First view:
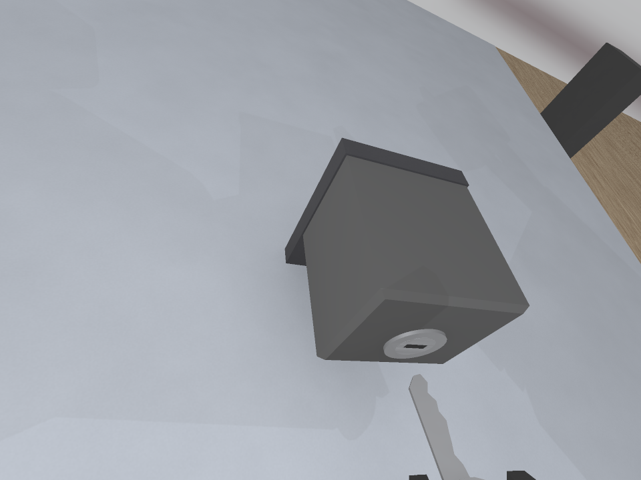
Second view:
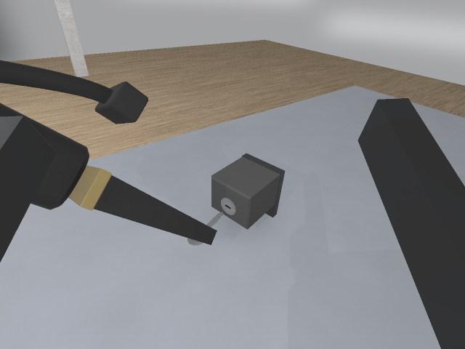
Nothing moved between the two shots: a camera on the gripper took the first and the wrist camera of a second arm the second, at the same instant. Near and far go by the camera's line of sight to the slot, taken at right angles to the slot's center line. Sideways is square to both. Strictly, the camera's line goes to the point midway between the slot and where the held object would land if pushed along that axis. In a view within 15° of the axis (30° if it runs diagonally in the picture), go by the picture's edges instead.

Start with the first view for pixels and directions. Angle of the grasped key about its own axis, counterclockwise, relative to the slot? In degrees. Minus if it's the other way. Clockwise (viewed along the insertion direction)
23
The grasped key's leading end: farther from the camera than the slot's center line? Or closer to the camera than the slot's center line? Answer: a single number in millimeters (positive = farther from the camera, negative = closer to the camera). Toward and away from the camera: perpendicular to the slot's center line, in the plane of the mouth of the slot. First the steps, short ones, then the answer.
The first view: tip at [416, 375], slot at [415, 346]
The second view: tip at [222, 212], slot at [227, 206]
Let g be the gap along the axis, d the offset away from the first view's camera, and s the offset to the right in the first view
s ≈ -2.2 mm
In the first view it looks 8.7 mm out along the axis: 0.94 g + 0.34 d = 8.7
In the second view it looks 1.7 mm across the axis (down is positive): 0.96 d + 0.29 s = 1.7
Solving: g = 8.4 mm, d = 2.4 mm
Final answer: 2.4
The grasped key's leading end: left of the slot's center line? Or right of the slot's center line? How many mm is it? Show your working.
Tip at [416, 375], slot at [415, 346]
Gap along the axis ≈ 8.4 mm
Pushed straight in, it lands at [409, 350]
Its miss has a component of 6.9 px left
Scale that way ≈ 3.07 px/mm
Offset = 6.9 / 3.07 = 2.2 mm
Final answer: 2.2 mm left
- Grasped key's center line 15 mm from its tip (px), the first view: [435, 426]
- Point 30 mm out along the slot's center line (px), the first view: [445, 449]
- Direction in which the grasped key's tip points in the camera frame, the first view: [-0.24, -0.79, 0.57]
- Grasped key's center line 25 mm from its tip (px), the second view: [208, 227]
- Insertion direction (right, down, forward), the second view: [0.64, -0.42, 0.64]
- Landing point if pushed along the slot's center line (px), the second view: [227, 208]
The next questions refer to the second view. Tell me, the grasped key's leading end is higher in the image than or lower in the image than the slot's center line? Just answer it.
Lower
